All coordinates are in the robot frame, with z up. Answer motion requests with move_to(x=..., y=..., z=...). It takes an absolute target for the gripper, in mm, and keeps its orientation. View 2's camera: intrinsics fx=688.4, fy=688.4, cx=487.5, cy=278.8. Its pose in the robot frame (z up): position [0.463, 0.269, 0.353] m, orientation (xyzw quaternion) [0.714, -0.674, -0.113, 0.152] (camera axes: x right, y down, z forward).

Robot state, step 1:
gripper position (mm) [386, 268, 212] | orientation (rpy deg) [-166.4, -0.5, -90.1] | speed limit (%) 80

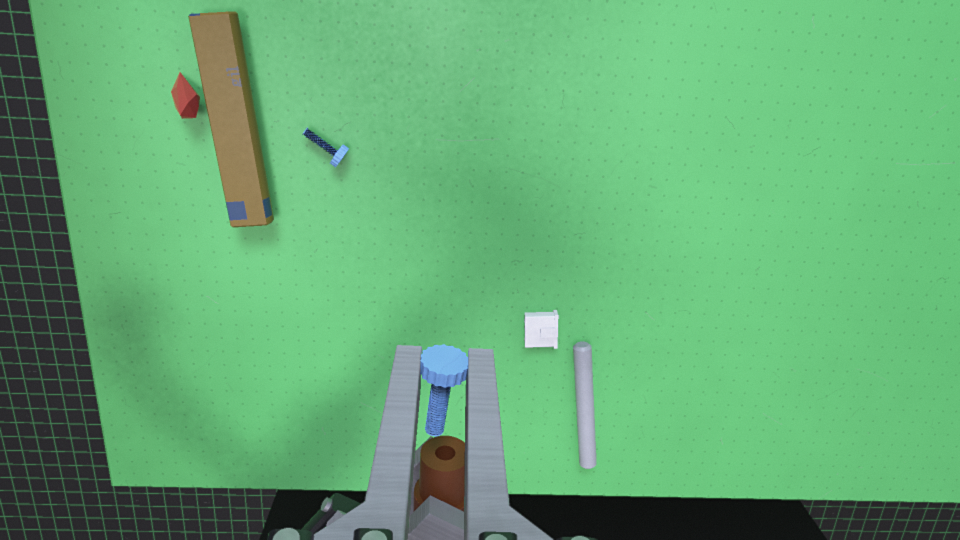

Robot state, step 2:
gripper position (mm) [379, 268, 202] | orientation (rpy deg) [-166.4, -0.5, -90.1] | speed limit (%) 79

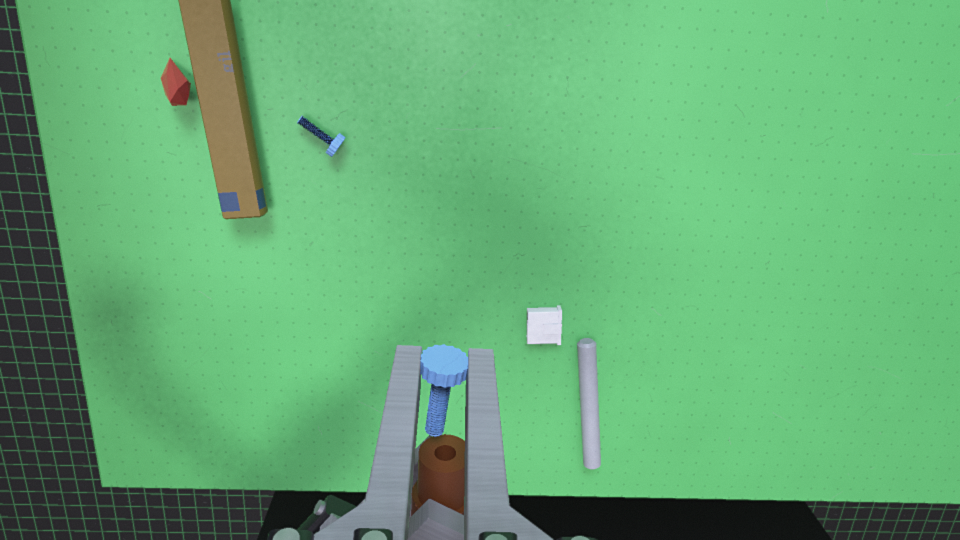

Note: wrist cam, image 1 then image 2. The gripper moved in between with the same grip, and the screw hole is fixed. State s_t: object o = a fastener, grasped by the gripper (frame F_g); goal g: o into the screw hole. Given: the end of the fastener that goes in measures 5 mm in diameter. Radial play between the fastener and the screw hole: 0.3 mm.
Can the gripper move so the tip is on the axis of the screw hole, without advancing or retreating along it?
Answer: move_to(x=378, y=265, z=206)
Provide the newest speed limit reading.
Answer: 79%
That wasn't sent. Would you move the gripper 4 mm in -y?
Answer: move_to(x=379, y=264, z=202)
